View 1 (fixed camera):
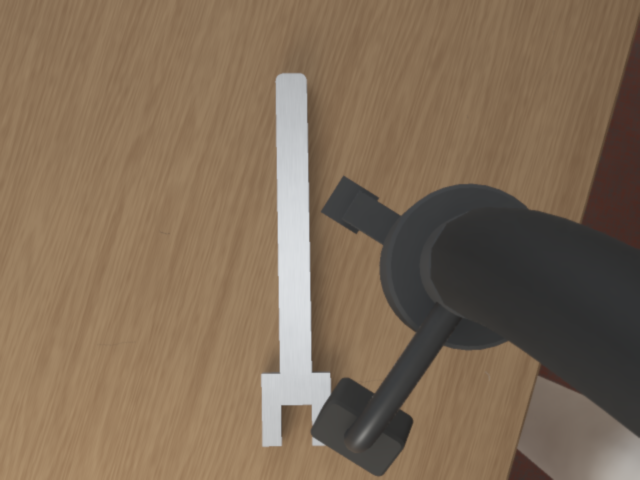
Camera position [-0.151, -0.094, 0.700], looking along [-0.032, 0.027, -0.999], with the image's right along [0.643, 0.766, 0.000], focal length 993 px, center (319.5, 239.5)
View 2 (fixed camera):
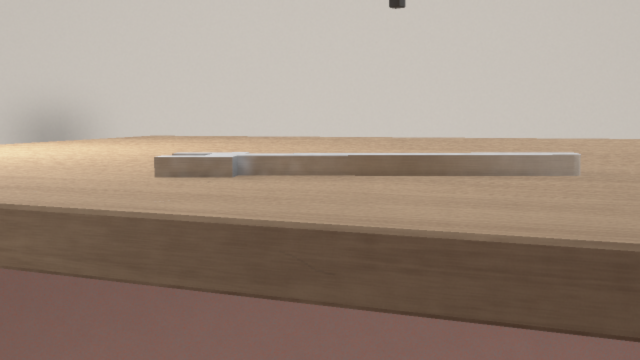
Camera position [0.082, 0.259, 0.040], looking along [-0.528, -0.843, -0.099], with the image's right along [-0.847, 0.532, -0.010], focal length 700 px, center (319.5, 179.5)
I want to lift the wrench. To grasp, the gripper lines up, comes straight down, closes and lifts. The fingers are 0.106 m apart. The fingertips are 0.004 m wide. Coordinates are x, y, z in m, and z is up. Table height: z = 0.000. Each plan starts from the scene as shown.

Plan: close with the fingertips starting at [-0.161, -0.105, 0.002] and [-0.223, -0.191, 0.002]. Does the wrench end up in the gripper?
No

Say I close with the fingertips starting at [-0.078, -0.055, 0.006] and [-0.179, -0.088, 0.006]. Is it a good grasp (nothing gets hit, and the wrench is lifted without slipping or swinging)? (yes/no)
no

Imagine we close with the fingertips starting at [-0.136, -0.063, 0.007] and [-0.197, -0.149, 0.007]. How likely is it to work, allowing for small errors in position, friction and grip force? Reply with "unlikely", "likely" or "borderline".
likely

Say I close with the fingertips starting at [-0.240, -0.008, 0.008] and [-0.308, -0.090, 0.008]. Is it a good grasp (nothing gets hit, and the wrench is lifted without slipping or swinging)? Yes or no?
No

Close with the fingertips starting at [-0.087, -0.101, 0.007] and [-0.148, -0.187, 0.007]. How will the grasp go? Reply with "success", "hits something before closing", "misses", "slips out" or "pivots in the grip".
pivots in the grip

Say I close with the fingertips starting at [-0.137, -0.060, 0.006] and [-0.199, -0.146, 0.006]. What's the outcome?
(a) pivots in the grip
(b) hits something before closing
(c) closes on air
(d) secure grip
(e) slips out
d
